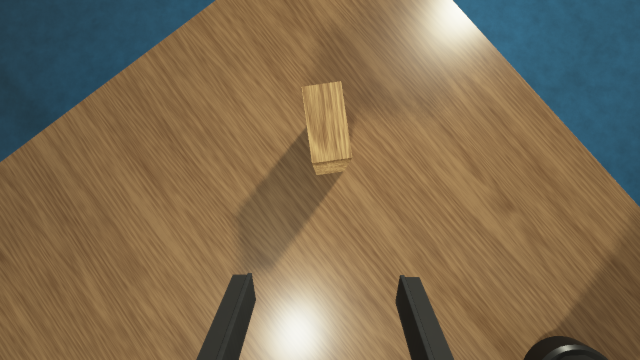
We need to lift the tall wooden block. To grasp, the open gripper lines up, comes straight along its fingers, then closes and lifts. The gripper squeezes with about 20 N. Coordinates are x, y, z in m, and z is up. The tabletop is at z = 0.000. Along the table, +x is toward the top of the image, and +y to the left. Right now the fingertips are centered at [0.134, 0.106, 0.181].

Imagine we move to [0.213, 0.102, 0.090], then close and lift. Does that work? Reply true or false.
true

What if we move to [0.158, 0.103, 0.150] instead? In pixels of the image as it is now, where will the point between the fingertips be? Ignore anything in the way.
[329, 225]

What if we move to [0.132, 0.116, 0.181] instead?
[303, 292]
